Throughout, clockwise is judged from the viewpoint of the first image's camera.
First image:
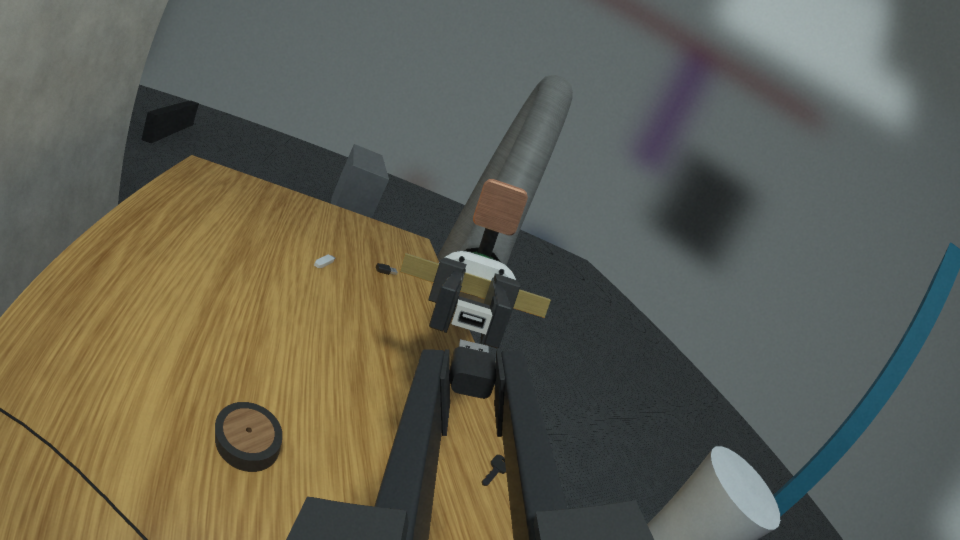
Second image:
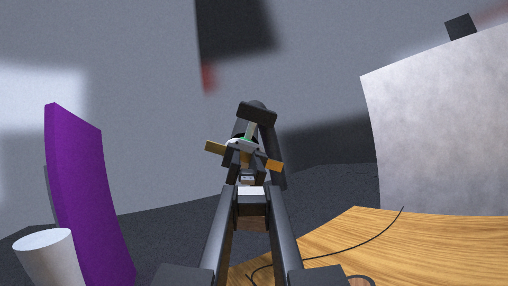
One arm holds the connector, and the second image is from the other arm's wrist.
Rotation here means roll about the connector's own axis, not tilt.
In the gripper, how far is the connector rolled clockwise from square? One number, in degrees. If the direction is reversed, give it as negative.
14
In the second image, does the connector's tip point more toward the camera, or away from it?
Toward
